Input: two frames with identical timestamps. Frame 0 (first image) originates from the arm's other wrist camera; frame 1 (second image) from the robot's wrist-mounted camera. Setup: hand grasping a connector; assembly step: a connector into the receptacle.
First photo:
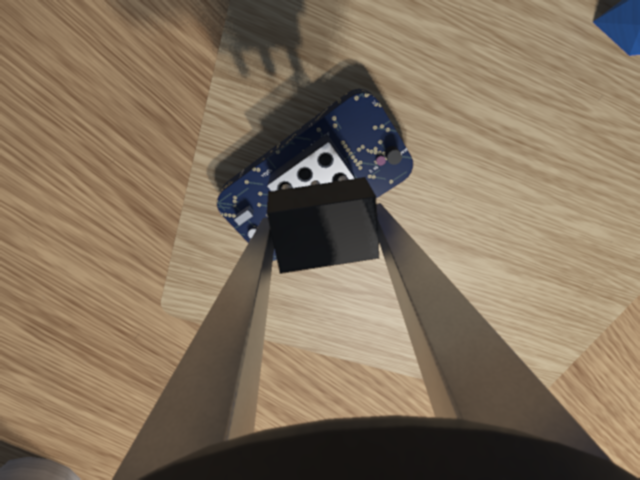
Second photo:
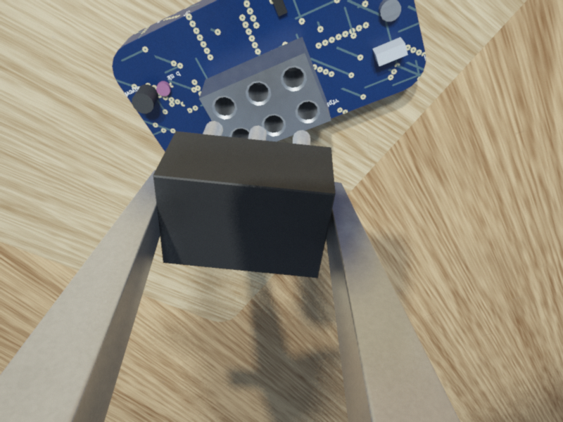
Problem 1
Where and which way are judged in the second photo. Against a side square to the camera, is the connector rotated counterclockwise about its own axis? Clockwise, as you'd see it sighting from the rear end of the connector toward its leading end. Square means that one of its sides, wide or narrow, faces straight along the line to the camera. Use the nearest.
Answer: Yes
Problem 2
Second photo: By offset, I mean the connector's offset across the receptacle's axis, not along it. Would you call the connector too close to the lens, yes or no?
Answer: No
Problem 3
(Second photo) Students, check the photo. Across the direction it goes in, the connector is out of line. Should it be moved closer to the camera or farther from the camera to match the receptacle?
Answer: Closer
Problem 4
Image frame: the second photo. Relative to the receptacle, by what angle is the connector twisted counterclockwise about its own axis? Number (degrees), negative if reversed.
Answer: -28
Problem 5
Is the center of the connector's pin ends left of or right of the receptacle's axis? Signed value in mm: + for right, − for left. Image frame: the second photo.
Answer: -2
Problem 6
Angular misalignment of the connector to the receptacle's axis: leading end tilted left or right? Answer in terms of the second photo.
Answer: Right
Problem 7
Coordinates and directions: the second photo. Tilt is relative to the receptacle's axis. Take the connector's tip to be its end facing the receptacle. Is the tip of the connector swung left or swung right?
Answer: It's swung right.
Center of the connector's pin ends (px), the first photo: (317, 198)
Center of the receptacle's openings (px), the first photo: (312, 184)
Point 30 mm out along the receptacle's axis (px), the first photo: (313, 210)
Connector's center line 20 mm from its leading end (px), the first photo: (321, 219)
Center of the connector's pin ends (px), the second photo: (256, 152)
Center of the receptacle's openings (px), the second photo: (266, 109)
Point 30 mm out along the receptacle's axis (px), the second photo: (264, 158)
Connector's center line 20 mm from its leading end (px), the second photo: (249, 193)
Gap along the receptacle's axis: 23 mm
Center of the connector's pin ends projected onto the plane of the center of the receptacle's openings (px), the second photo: (259, 115)
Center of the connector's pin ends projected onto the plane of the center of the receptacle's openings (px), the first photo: (315, 179)
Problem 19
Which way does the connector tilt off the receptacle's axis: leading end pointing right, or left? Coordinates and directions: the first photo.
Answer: Left
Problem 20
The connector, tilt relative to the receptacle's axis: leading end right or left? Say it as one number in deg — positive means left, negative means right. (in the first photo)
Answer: +3
